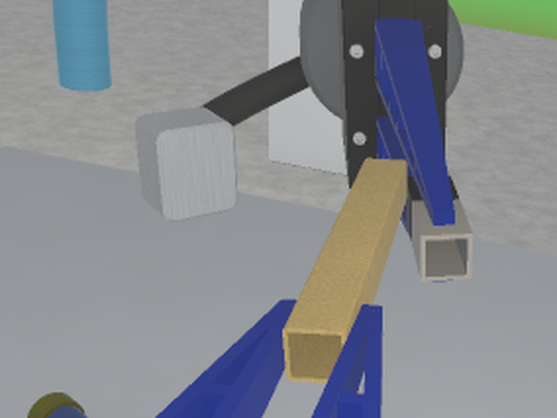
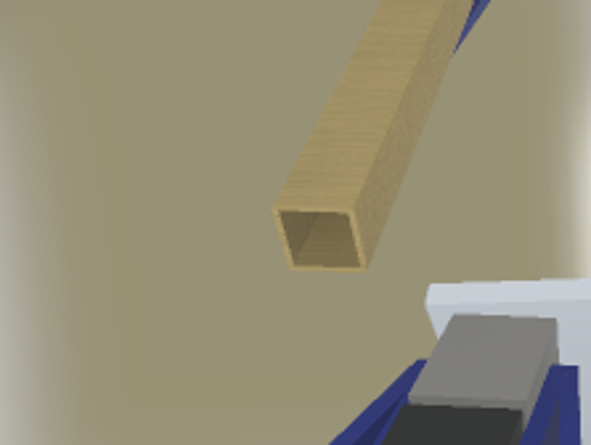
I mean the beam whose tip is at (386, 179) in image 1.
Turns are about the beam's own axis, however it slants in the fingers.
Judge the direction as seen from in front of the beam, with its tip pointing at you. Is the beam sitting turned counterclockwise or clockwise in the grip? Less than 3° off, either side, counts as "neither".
neither
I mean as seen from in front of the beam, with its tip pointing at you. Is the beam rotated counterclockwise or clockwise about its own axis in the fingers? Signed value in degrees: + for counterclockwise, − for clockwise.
0
